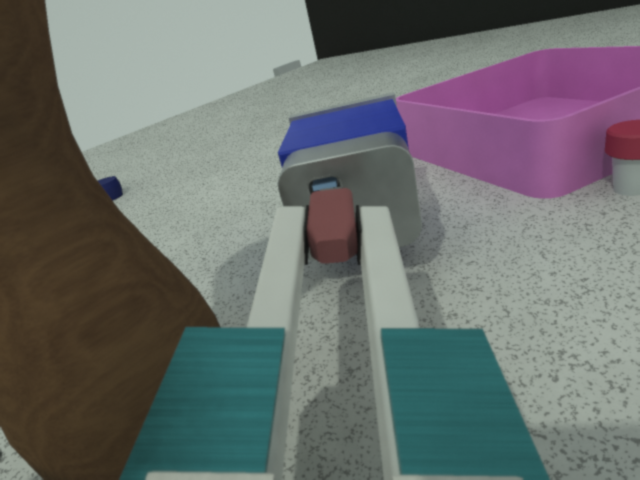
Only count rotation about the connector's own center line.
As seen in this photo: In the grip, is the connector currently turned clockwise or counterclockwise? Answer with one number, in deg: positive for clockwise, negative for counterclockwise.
-7

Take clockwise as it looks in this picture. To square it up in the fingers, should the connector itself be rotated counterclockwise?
no

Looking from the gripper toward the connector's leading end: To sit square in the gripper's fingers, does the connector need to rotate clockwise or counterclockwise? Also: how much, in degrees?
7° clockwise

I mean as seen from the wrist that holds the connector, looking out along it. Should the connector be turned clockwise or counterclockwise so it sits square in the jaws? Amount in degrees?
7° clockwise
